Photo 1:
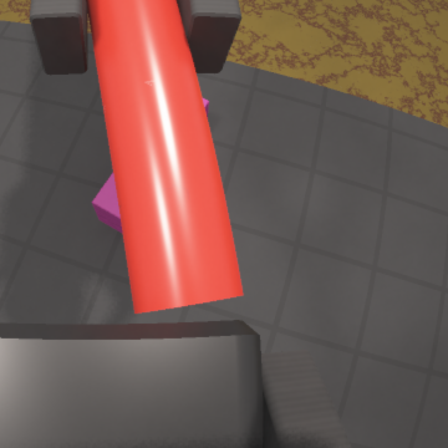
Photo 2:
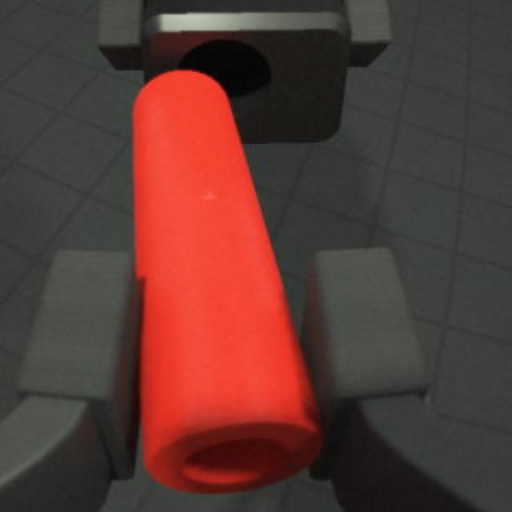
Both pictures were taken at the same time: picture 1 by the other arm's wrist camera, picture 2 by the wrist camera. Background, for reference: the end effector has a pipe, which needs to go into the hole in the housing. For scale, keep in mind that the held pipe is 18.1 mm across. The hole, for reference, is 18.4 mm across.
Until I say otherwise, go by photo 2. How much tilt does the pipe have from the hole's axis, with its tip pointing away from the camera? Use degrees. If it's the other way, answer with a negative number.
+7

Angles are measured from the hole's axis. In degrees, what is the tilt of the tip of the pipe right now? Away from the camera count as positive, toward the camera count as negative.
+7°

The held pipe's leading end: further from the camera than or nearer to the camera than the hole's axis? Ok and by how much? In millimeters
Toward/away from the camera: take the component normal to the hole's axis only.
Further, 4.8 mm
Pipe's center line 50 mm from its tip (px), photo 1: (139, 42)

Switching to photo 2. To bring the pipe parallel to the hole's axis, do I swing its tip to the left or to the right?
Right

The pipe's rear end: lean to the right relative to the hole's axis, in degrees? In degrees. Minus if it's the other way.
+7
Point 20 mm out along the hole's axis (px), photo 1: (139, 207)
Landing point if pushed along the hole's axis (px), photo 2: (182, 100)
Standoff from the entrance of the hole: 4.4 mm
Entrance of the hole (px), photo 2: (223, 80)
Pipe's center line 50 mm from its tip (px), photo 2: (214, 326)
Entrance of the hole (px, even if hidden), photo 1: (143, 330)
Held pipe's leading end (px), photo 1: (189, 305)
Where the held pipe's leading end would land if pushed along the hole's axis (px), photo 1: (190, 331)
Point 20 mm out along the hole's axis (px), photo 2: (224, 151)
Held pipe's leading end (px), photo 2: (181, 114)

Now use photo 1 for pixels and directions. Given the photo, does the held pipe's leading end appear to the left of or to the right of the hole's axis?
Right

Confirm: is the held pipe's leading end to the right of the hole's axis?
Yes
